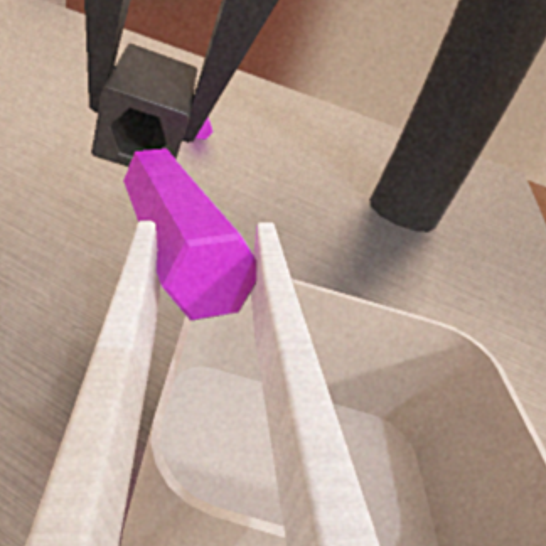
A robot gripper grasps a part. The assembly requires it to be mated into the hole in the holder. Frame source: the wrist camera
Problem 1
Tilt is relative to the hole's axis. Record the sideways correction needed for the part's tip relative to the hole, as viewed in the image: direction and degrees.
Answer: Right, 11°
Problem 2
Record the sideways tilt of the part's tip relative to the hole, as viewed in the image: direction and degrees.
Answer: Left, 11°
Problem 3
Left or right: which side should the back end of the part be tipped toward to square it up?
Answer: Left
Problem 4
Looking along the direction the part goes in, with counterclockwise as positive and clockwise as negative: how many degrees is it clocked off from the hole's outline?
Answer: 19°
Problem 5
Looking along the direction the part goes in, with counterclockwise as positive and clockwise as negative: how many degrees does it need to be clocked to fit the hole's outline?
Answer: -19°
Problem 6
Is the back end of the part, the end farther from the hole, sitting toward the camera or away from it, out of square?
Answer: Toward the camera
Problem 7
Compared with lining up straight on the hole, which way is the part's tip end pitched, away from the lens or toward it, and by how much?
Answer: Away from the lens, 21°
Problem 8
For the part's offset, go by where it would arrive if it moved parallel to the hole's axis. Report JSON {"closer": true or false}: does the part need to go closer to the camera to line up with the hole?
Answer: {"closer": true}
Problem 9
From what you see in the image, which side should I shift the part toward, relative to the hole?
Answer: The left
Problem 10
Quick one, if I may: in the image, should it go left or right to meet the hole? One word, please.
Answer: left
